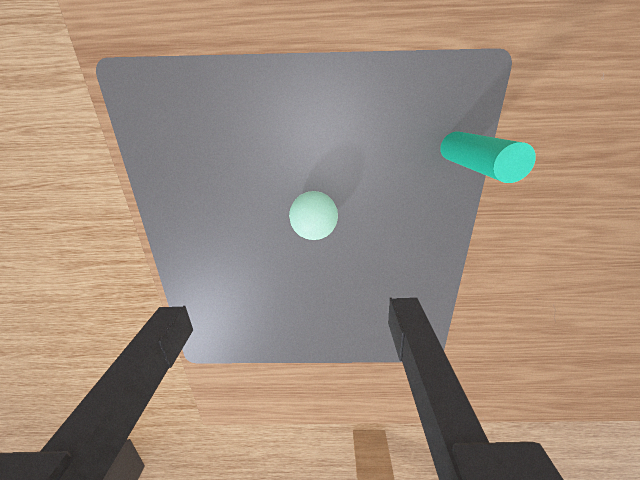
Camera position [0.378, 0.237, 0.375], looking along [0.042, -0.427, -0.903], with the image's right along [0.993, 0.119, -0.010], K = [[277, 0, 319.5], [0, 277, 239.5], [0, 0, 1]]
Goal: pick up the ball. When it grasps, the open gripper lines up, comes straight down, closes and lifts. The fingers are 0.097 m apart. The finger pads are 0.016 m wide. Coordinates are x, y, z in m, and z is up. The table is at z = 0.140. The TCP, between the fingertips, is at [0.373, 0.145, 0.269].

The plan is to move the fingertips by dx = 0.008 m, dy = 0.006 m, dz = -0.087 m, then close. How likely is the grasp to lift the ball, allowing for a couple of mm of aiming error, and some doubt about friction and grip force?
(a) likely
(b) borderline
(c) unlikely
c

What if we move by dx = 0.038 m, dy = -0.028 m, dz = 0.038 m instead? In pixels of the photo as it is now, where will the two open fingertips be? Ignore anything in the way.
[249, 441] and [486, 435]

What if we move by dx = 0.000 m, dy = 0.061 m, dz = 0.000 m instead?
[177, 198] and [424, 185]
